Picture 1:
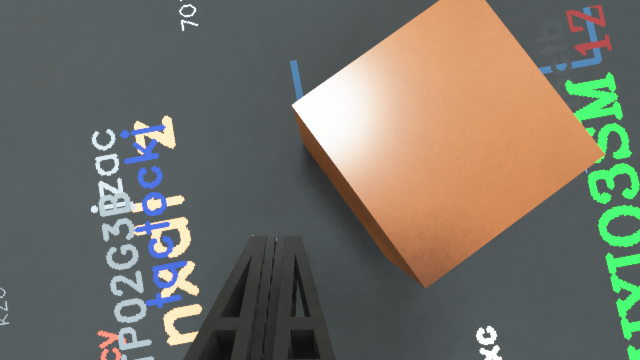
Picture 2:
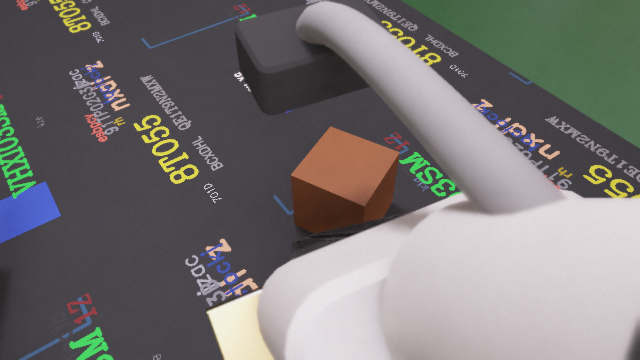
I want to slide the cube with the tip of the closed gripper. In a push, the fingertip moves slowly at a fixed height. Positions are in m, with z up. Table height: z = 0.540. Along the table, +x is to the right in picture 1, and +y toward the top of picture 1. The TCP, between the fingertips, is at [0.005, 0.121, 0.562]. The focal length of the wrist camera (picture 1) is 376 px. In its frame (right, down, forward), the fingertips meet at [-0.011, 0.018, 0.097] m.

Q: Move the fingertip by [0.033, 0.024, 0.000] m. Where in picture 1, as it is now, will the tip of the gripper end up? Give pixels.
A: [406, 155]

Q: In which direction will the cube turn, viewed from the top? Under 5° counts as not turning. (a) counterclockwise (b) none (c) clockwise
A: b

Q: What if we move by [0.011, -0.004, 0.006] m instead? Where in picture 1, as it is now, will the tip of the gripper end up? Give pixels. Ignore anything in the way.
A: [320, 268]
